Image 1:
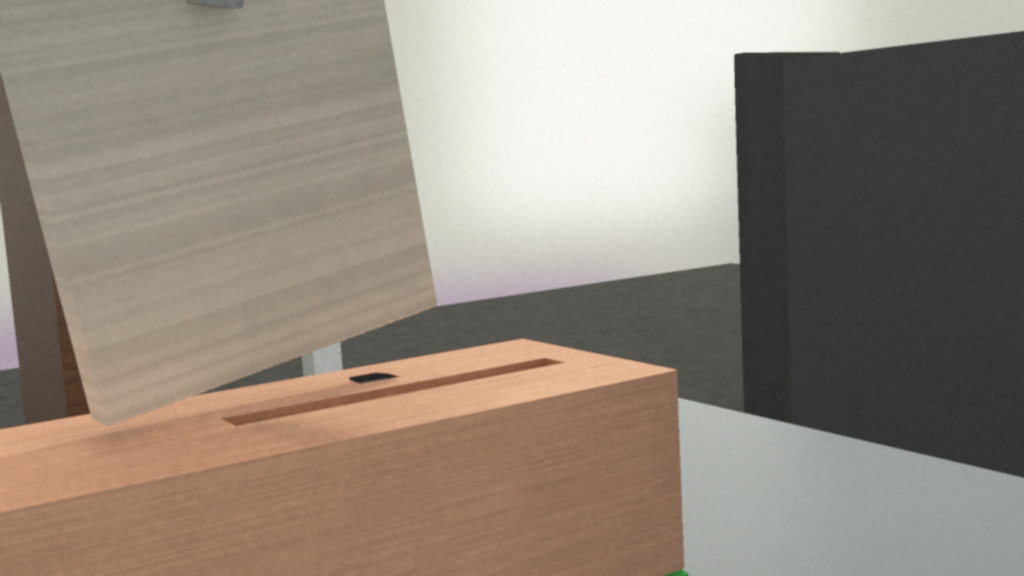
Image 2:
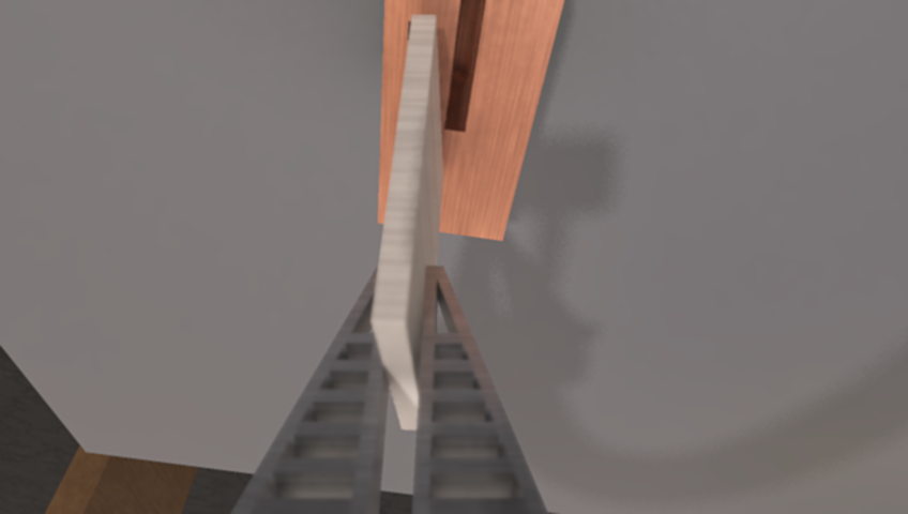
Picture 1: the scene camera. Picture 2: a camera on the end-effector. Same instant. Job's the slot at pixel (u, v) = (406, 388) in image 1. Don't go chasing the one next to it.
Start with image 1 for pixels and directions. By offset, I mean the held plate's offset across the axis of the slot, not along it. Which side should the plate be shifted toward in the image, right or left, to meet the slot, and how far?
Right, 21.2 mm
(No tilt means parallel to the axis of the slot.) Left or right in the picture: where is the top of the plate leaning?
Left
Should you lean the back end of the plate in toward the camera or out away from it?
away
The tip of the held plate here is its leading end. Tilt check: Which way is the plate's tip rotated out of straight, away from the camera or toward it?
The tip is rotated 7° away from the camera.
